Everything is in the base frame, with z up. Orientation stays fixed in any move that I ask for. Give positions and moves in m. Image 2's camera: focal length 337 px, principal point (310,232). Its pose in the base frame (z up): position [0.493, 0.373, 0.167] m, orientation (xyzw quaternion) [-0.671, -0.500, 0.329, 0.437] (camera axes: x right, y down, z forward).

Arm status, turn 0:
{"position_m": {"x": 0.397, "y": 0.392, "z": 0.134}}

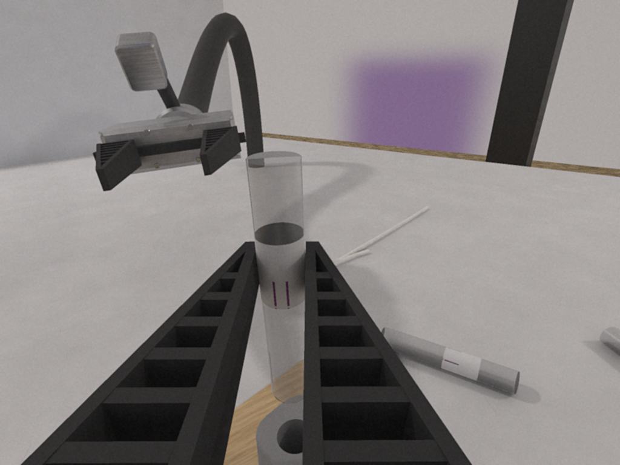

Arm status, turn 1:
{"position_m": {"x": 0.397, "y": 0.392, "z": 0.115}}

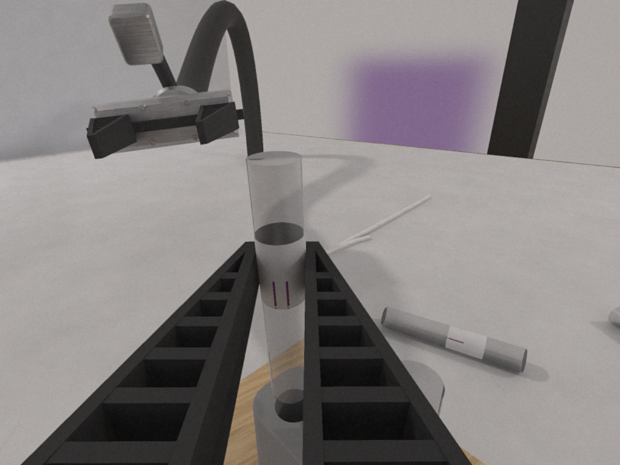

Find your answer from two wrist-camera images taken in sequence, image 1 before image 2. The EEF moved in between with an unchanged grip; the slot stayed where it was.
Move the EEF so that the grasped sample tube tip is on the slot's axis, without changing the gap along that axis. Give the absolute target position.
{"x": 0.395, "y": 0.393, "z": 0.115}
